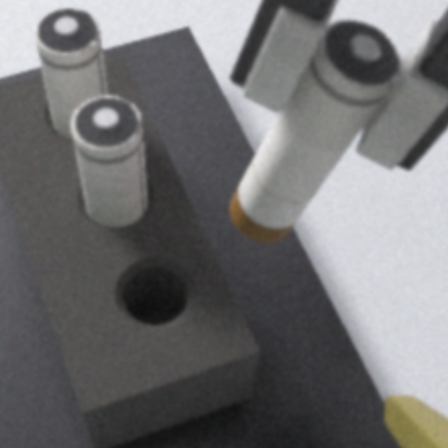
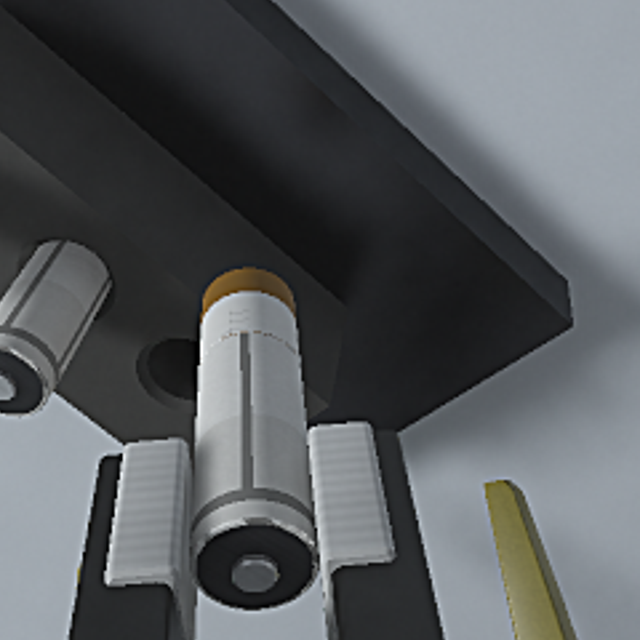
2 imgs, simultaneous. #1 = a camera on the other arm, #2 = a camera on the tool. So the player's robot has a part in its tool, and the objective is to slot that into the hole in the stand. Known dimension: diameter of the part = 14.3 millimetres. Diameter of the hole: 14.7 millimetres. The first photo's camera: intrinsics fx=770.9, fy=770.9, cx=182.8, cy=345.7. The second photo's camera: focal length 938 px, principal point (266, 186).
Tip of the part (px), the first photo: (260, 215)
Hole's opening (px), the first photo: (155, 292)
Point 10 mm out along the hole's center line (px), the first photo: (154, 269)
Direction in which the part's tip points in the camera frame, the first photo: [-0.23, 0.37, 0.90]
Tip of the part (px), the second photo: (248, 305)
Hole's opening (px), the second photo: (184, 376)
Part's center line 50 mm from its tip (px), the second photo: (254, 568)
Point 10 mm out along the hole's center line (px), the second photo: (168, 416)
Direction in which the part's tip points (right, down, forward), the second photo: [-0.03, -0.46, 0.89]
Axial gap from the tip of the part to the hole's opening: 7.7 mm
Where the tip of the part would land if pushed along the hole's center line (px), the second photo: (258, 276)
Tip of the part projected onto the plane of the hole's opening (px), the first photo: (257, 234)
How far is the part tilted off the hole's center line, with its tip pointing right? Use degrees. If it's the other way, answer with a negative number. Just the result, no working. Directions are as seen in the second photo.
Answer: -11
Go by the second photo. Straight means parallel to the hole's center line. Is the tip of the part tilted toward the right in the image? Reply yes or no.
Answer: no
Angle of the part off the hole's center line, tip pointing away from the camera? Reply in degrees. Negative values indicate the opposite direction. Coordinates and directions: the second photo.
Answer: 8
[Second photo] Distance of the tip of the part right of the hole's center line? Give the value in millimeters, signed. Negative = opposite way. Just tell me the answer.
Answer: 5.9
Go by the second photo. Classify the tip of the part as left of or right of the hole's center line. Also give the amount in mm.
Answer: Right, 5.9 mm
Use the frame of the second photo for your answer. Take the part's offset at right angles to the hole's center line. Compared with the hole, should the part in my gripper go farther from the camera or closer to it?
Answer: It should go farther from the camera.
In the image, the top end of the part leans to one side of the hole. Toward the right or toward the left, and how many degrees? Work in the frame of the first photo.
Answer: Toward the right, 13°
